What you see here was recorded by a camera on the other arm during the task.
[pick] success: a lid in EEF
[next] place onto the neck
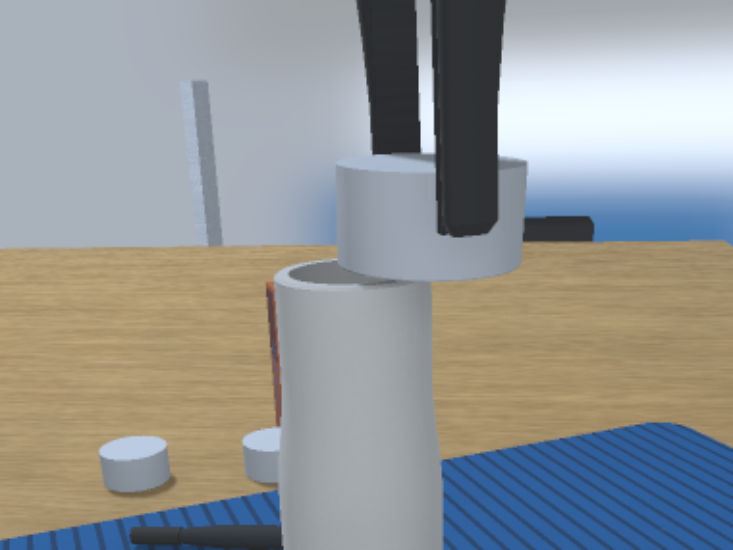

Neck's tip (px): (352, 271)
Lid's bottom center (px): (428, 261)
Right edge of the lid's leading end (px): (520, 261)
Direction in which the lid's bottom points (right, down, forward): [0.01, 0.91, 0.42]
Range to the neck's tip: 16.5 cm
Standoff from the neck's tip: 1.5 mm
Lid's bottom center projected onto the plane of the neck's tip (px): (428, 270)

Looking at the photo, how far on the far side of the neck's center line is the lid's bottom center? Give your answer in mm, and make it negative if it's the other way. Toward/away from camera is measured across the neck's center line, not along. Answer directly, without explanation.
-1.3

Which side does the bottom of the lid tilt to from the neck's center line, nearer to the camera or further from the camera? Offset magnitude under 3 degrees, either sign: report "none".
none

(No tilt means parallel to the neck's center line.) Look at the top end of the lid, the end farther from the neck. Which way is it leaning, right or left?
Right

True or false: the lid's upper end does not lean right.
false

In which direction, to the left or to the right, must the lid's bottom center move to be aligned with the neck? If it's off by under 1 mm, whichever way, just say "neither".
Left

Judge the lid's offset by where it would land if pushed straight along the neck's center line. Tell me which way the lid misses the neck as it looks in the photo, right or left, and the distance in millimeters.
Right, 13.5 millimeters
